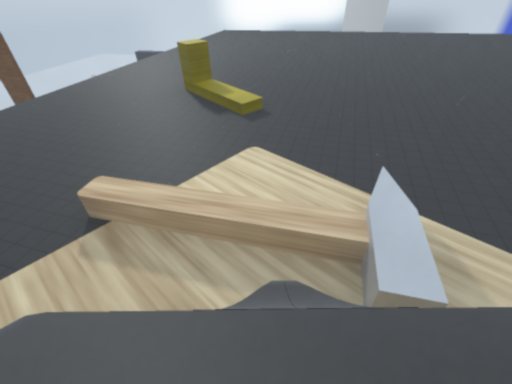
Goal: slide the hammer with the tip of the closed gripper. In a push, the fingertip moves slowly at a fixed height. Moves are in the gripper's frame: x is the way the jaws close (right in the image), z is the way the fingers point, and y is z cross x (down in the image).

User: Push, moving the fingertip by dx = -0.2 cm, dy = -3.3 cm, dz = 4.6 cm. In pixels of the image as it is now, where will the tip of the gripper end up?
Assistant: (273, 203)

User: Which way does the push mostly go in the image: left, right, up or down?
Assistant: up

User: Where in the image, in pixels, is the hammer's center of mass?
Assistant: (367, 239)

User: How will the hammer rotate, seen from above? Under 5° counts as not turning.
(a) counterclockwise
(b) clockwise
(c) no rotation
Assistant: b

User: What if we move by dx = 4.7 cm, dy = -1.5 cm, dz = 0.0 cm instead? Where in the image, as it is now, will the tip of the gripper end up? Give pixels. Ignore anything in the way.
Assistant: (387, 251)

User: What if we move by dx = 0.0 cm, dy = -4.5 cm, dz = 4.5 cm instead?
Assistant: (276, 184)
